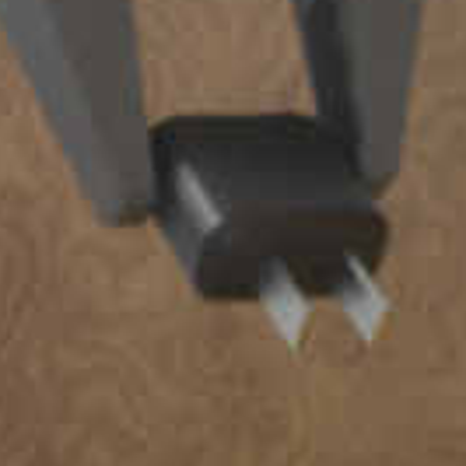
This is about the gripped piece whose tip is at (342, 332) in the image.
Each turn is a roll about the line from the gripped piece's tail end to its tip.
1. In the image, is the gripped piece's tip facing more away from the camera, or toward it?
toward
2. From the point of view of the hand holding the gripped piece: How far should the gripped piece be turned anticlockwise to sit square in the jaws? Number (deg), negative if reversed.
-6
